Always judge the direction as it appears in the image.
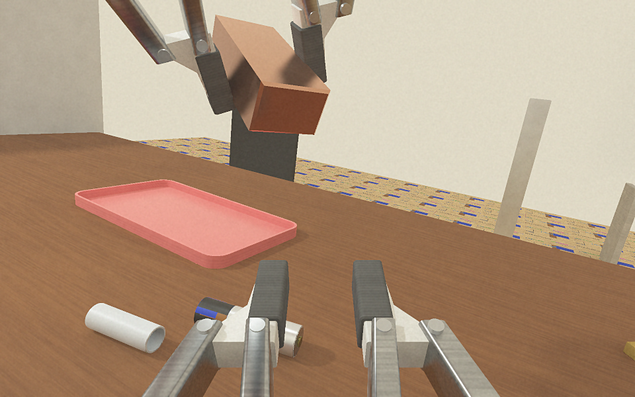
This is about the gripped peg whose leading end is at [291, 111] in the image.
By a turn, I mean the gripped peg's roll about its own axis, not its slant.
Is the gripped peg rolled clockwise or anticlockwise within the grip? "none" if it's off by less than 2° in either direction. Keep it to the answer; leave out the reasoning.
Clockwise
